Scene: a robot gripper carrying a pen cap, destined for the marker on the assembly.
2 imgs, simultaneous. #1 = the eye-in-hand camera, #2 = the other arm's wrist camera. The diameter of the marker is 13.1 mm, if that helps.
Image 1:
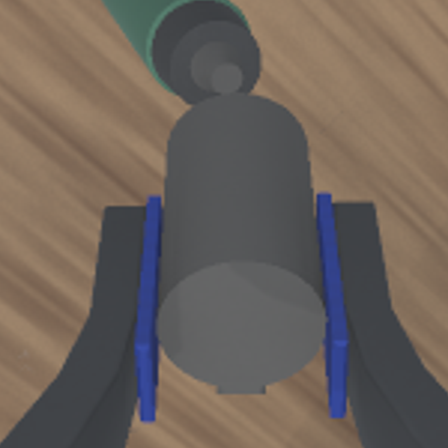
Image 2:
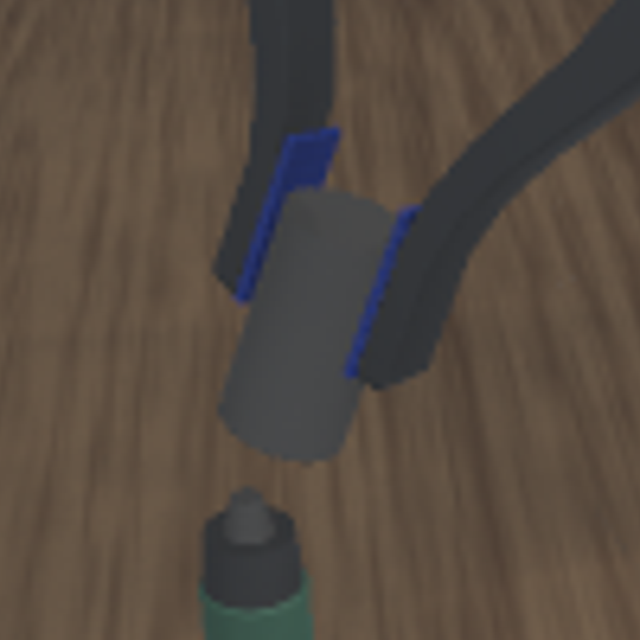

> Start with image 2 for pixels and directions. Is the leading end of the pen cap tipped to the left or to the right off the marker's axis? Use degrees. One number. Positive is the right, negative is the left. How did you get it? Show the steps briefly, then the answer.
Leading end at (280, 426)
20 mm back along its center line: (327, 288)
If it were straight, that would be at (270, 281)
The difference has a component of 55.9 px to the right
At about 8.3 px/mm, that's 55.9 / 8.3 = 6.7 mm
Its tail end leans asin(6.7 / 20) = 20° that way, so its leading end points to the left
Answer: -20
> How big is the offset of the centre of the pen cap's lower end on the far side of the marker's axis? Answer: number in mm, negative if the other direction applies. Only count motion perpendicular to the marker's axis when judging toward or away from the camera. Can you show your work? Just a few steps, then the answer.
Image 2: leading end at (280, 426), marker at (246, 495)
Image 1: leading end at (237, 151), marker at (227, 79)
Let g be the gap along the axis, d the offset away from image 2's camera, and s the offset to the right in image 2
s ≈ 5.0 mm
In image 2 it looks 8.3 mm out along the axis: 0.85 g + 0.53 d - 0.01 s = 8.3
In image 1 it looks 7.1 mm out along the axis: 0.41 g + 0.9 d + 0.12 s = 7.1
Solving: g = 7.4 mm, d = 3.8 mm
Answer: 3.8
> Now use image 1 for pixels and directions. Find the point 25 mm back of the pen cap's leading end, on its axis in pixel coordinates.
(241, 296)
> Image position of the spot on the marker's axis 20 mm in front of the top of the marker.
(277, 138)
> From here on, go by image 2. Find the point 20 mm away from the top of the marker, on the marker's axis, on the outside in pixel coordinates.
(234, 354)
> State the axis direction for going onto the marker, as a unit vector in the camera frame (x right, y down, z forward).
[-0.03, 0.92, 0.39]
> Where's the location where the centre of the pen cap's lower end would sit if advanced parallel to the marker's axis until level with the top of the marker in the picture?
(284, 476)
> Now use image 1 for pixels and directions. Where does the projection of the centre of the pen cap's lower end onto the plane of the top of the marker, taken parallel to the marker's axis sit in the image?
(221, 128)
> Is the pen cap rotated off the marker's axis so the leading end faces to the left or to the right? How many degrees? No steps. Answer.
Right, 15°
